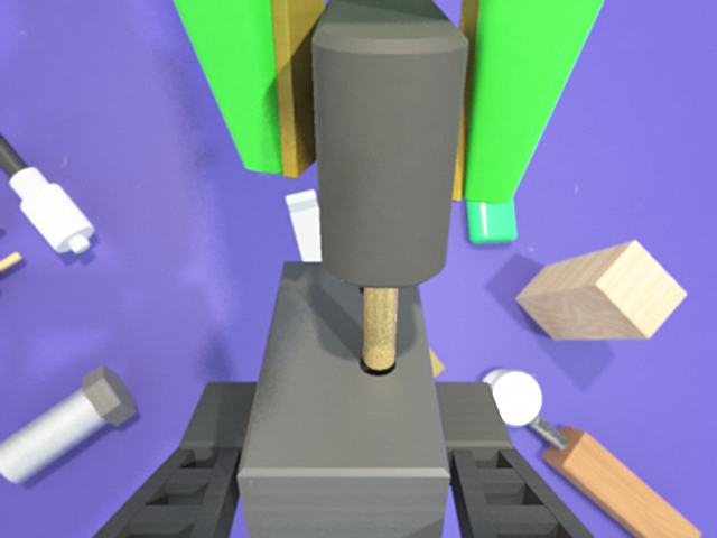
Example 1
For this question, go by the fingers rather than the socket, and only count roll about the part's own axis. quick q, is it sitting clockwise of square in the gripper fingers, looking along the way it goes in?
no
